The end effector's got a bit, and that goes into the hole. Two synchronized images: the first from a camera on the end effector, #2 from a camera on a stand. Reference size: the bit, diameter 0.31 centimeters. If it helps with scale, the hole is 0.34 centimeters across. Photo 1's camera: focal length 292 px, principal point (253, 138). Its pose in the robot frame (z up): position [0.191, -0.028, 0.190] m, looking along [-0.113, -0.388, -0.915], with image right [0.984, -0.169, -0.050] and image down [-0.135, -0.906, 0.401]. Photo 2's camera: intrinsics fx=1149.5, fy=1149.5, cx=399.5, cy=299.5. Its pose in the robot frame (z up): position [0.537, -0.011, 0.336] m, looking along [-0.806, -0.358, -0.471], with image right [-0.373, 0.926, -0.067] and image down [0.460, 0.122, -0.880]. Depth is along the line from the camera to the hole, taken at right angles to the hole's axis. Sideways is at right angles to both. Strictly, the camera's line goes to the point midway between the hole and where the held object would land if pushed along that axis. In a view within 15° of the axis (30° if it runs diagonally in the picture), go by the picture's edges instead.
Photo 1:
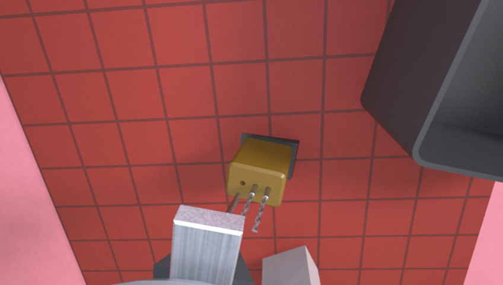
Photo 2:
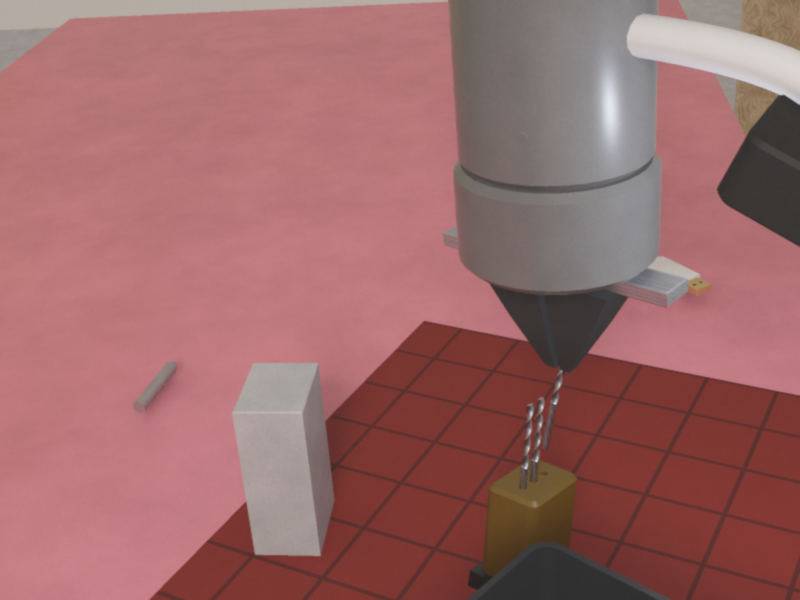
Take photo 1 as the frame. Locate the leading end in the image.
(238, 194)
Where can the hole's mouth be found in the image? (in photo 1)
(242, 183)
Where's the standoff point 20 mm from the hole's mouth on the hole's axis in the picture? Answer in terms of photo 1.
(233, 202)
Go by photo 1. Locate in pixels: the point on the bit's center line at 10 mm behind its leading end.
(233, 203)
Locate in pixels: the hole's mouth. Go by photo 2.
(543, 473)
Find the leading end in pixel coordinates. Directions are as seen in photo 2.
(544, 448)
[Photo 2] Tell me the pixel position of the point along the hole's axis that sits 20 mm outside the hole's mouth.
(547, 430)
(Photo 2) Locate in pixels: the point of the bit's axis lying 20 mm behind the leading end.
(553, 406)
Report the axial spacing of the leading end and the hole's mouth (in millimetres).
12.2 mm
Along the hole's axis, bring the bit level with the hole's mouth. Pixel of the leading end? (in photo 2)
(542, 474)
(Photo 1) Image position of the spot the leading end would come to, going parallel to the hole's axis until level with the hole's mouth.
(244, 183)
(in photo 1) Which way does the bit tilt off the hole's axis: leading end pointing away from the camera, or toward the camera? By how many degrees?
away, 6°
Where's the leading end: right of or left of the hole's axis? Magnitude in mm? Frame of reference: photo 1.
right, 0.9 mm
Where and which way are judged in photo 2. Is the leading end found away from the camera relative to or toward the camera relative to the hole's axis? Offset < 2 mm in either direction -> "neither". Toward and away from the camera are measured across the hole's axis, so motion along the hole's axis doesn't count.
neither
